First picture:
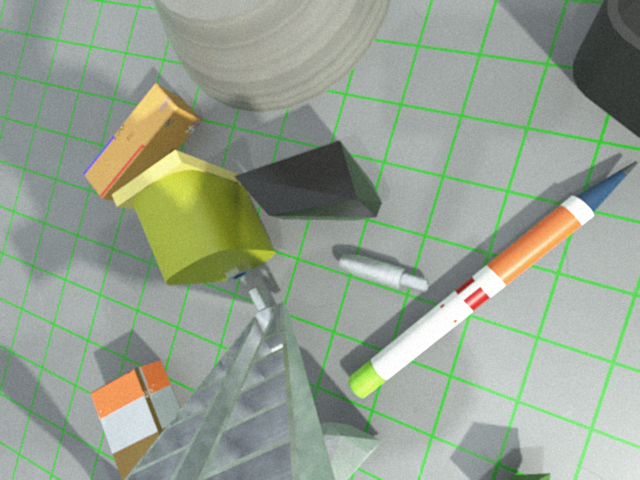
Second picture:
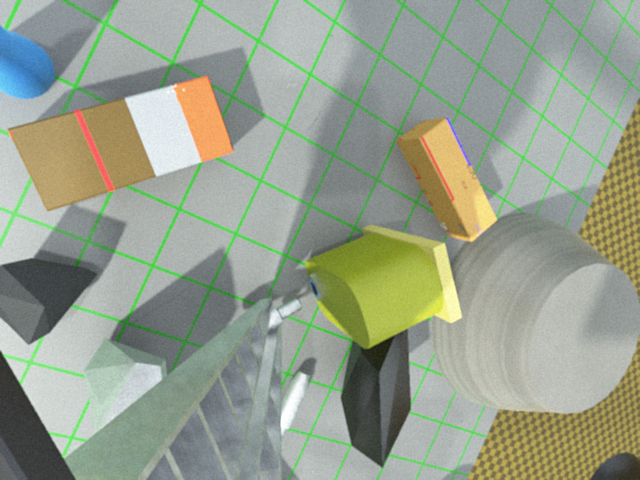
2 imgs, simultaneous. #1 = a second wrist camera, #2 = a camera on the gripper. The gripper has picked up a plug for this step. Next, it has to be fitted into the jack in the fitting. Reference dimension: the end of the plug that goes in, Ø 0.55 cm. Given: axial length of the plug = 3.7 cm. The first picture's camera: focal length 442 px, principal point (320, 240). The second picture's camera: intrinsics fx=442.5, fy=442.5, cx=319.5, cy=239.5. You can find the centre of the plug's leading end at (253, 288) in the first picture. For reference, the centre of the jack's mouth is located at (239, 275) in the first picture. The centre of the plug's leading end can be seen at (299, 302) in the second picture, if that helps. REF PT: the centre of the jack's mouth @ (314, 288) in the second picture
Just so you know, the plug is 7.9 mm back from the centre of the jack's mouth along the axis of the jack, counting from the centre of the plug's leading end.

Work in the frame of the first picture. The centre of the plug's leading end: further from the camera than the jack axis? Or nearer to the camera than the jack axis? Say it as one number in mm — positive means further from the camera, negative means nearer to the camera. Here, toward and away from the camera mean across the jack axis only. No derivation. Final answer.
-1.4

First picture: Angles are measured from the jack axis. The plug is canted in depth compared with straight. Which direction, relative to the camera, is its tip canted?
Away from the camera

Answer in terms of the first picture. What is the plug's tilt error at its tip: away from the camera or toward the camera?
The tip is off by 5° away from the camera.
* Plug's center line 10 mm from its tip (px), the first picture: (263, 309)
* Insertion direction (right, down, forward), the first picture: [-0.44, -0.88, 0.19]
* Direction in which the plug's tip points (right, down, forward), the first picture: [-0.46, -0.84, 0.28]
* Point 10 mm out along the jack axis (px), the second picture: (293, 297)
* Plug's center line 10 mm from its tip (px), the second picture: (279, 314)
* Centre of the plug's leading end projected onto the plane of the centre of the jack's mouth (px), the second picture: (316, 295)
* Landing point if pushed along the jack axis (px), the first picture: (246, 271)
